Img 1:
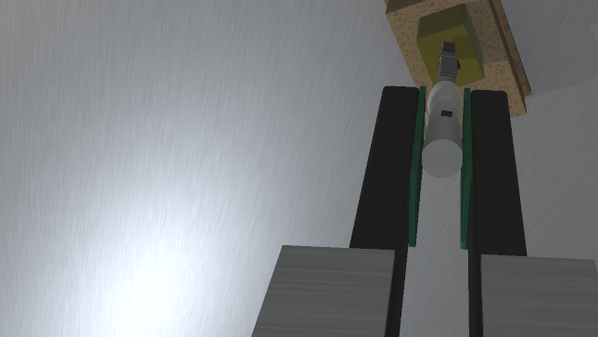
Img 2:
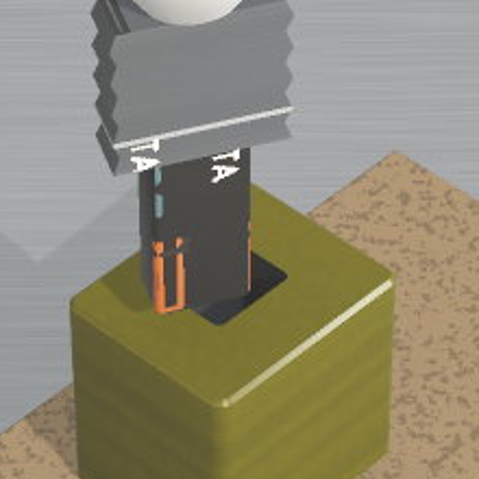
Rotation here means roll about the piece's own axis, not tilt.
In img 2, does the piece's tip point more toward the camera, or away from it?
Away
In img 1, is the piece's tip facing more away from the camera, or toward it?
Away
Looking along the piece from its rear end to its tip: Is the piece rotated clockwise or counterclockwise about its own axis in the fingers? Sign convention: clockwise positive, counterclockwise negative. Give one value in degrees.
+6.6
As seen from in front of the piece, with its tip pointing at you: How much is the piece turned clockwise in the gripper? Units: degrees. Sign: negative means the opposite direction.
-6.6
